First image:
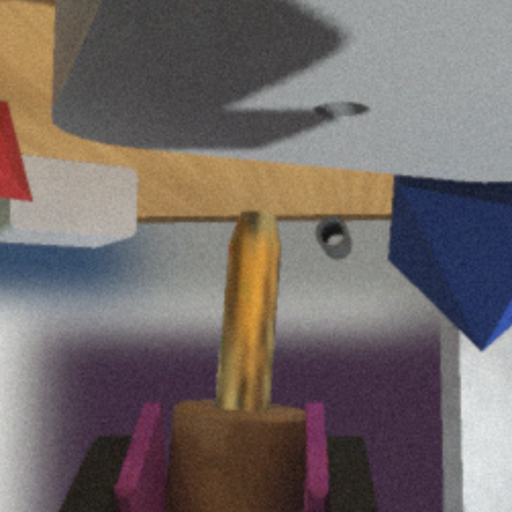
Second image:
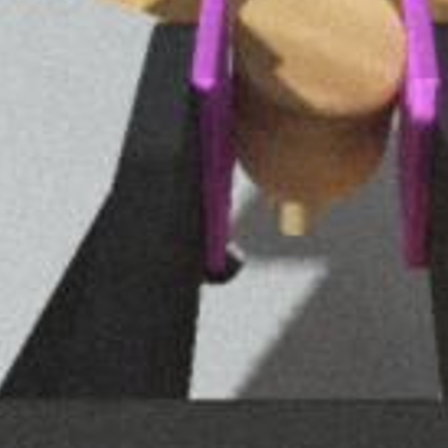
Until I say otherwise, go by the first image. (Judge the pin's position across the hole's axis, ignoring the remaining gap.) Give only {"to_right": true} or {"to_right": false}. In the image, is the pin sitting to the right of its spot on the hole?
{"to_right": false}
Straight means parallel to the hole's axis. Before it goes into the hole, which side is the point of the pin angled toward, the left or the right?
It's angled toward the right.
